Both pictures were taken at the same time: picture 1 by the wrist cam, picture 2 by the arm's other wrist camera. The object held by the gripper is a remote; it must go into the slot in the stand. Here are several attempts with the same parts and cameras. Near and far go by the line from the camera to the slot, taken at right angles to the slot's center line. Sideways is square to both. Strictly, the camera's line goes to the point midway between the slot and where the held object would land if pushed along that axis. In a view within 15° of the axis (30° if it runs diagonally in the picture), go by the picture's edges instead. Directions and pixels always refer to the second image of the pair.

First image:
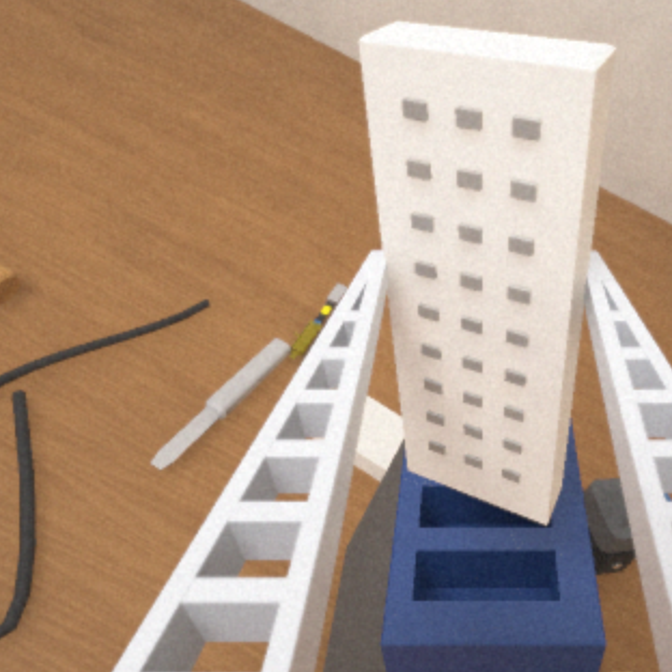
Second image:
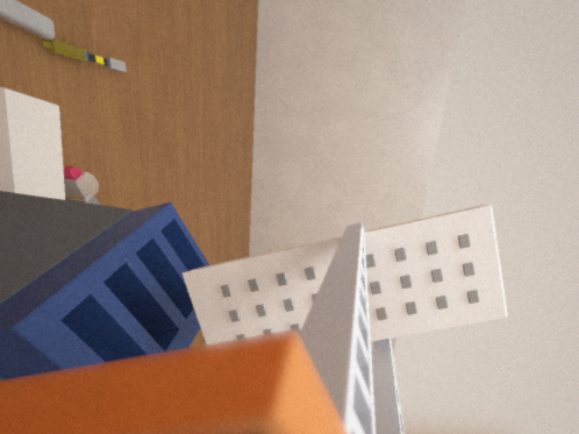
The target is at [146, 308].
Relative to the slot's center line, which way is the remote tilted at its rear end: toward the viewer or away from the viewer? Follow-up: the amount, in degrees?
1° away
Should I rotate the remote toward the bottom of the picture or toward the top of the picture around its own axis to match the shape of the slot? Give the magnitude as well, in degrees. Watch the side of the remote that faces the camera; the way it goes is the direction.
24° down
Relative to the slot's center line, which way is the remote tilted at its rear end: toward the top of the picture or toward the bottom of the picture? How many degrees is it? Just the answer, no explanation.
1° up
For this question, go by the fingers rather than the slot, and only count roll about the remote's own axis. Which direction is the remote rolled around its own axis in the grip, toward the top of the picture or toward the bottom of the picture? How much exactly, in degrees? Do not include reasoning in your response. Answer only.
24° up
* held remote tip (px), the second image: [206, 317]

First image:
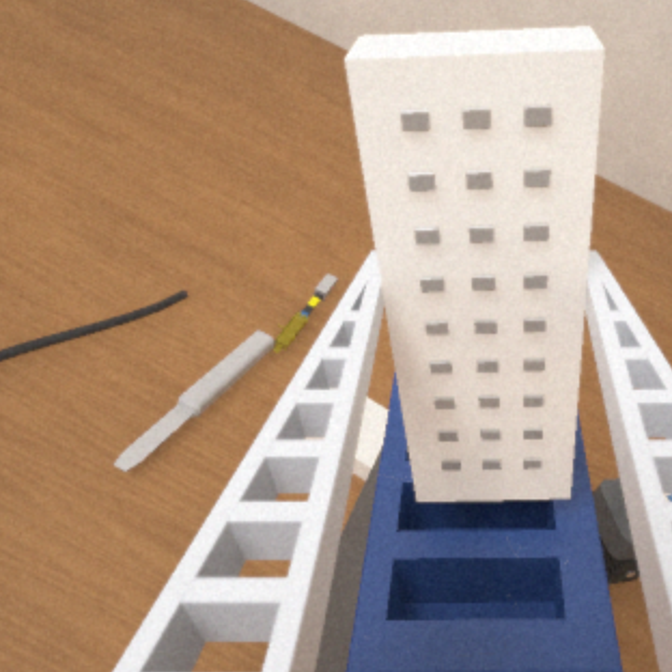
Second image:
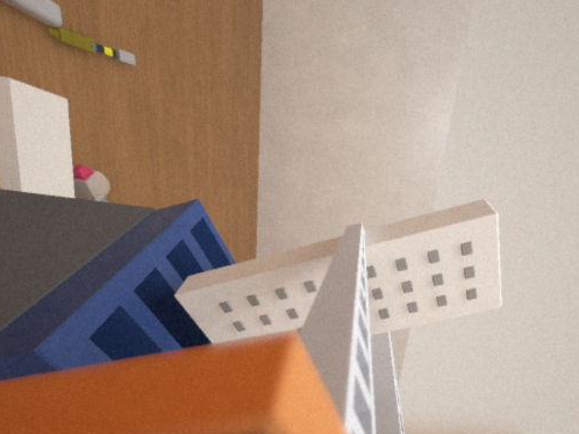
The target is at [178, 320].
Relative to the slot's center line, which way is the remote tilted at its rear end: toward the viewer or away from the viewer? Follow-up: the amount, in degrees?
0°
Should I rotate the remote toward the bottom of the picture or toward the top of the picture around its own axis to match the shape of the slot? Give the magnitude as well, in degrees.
0°
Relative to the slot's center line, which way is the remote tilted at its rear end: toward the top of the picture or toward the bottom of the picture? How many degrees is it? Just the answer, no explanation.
2° up
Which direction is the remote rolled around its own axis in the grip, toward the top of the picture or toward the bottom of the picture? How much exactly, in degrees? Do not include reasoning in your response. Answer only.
0°
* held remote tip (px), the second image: [209, 323]

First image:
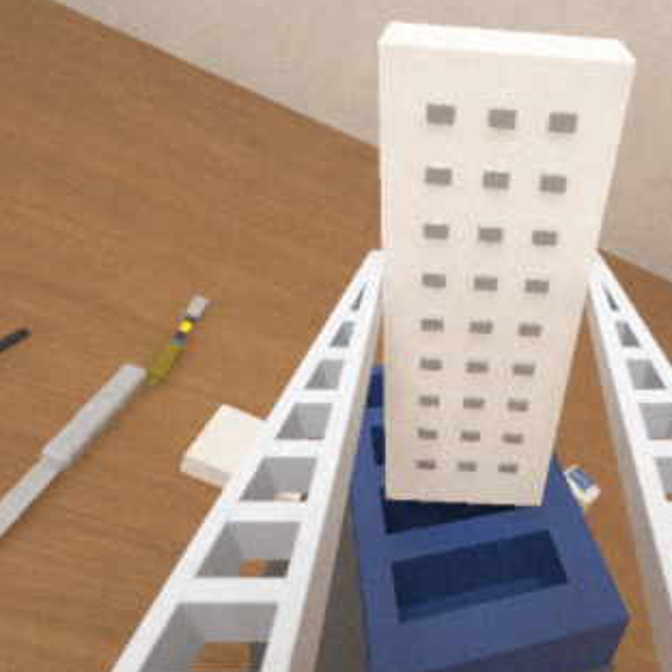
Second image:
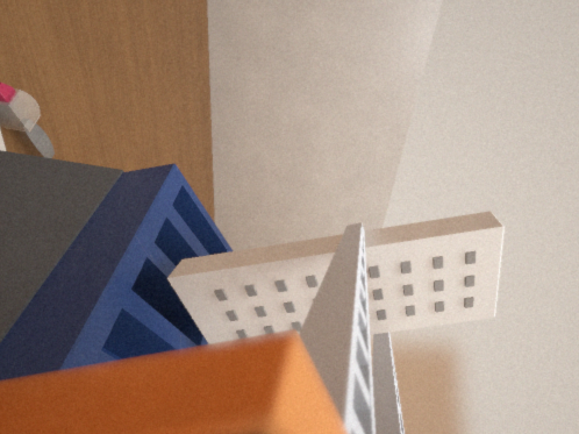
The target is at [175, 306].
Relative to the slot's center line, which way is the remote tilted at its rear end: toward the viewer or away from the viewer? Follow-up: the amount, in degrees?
0°
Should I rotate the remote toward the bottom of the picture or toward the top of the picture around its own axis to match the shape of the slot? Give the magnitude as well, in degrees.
15° down
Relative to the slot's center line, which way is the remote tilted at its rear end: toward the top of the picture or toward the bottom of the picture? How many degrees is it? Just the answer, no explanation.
0°
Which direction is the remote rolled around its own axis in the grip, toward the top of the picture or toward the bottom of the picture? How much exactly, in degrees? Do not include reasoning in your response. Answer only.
0°
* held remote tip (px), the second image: [198, 310]

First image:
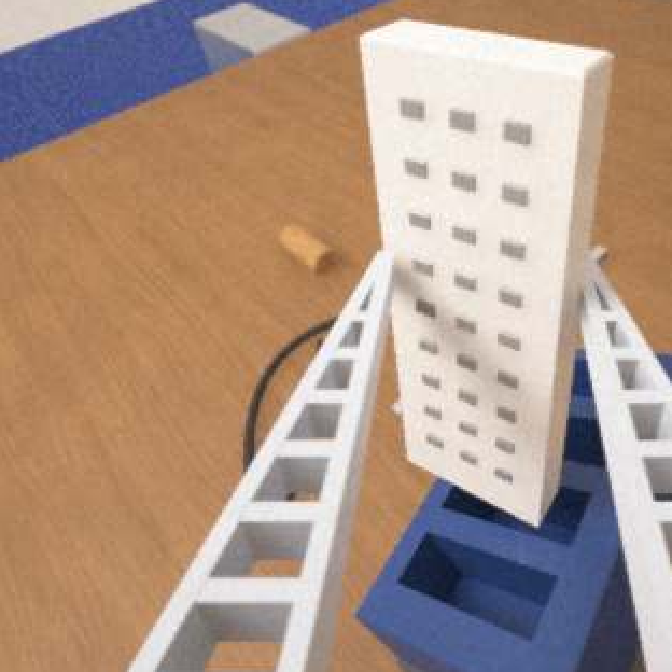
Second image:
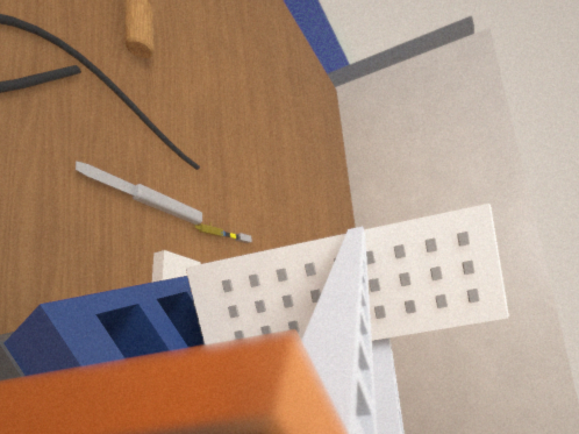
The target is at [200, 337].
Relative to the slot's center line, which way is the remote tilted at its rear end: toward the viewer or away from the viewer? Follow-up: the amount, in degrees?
4° away
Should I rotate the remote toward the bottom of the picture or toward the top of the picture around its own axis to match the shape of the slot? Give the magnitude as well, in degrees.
0°
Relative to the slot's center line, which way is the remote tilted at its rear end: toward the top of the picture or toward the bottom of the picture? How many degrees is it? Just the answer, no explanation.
25° down
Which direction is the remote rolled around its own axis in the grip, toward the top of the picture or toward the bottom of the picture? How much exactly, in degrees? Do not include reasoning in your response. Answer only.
30° up
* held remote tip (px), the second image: [206, 314]

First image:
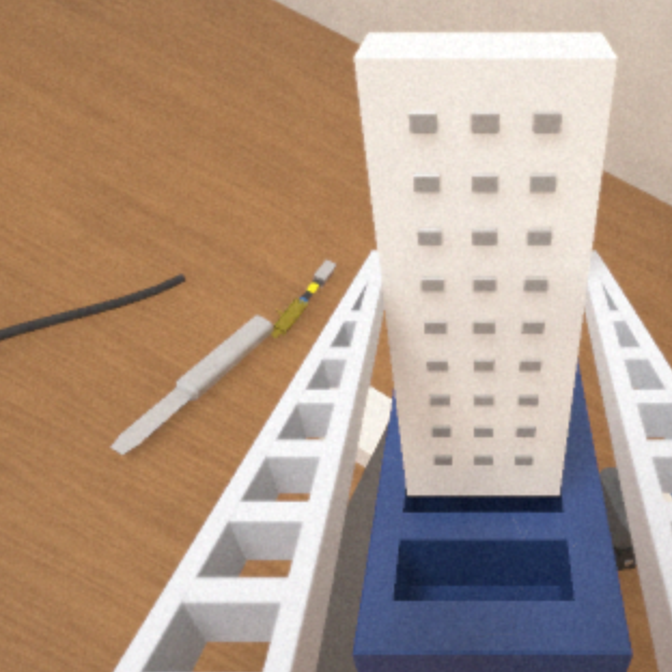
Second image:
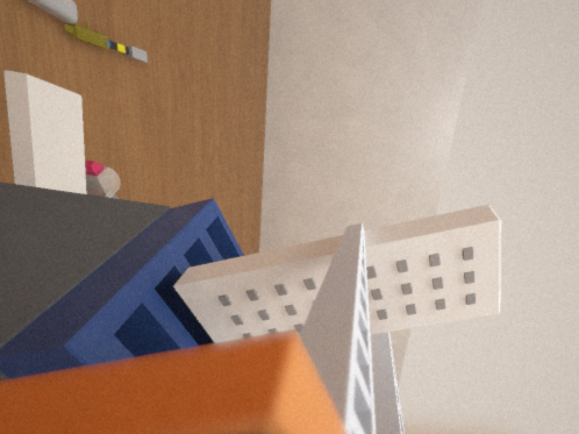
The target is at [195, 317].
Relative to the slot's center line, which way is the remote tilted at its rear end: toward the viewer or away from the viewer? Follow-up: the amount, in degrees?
0°
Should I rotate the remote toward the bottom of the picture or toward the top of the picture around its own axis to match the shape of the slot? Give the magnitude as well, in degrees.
0°
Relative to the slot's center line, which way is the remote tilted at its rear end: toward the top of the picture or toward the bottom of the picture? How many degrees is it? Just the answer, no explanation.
0°
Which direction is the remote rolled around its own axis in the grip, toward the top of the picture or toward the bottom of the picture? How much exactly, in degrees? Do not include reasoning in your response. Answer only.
0°
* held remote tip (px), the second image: [207, 315]
